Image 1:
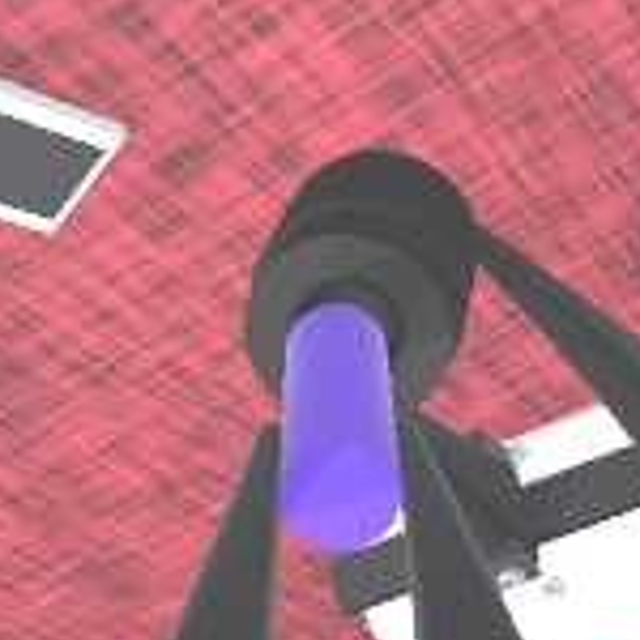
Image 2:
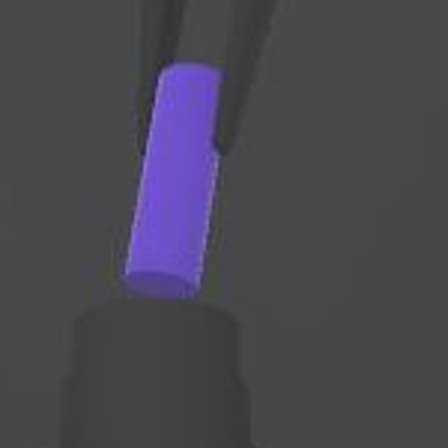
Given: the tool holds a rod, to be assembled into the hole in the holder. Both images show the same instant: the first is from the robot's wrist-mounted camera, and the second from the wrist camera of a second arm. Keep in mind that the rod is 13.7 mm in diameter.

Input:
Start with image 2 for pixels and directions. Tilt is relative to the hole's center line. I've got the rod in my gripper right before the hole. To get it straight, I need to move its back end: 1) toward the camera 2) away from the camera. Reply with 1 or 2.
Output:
2
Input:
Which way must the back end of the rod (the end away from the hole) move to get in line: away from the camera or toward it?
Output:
Away from the camera
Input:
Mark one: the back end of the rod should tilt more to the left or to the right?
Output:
left
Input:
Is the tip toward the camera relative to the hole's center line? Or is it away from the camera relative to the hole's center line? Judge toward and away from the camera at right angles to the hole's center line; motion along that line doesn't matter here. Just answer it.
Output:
away
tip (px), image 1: [336, 350]
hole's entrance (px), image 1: [346, 335]
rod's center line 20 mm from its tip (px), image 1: [338, 412]
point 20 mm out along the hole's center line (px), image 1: [324, 393]
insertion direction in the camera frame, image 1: [0.12, -0.38, 0.92]
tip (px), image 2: [160, 285]
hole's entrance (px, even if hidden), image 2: [156, 330]
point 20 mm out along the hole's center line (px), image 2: [157, 230]
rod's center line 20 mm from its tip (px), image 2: [177, 186]
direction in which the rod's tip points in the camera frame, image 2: [-0.15, 0.96, -0.25]
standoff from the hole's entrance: 9.5 mm
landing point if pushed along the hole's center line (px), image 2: [160, 333]
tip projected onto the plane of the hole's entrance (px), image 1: [346, 324]
